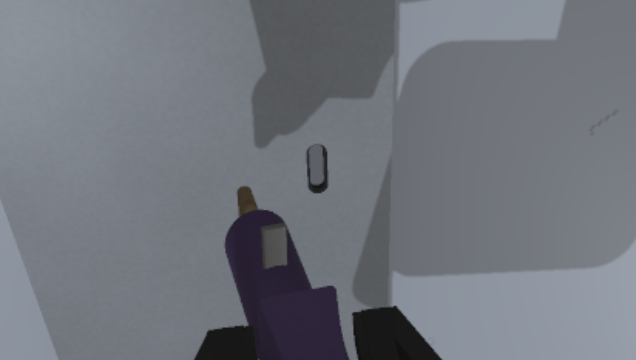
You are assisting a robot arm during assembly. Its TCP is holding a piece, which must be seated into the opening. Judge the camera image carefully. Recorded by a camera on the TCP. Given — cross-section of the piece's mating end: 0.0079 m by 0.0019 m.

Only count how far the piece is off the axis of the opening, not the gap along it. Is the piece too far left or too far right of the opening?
left
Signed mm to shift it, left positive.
-11.1 mm
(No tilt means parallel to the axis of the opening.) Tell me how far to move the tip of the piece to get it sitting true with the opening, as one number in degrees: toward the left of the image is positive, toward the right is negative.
-9°
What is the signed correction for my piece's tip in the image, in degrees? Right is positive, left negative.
9°
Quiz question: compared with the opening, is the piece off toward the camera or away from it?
Toward it
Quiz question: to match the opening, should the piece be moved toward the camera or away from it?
Away from it
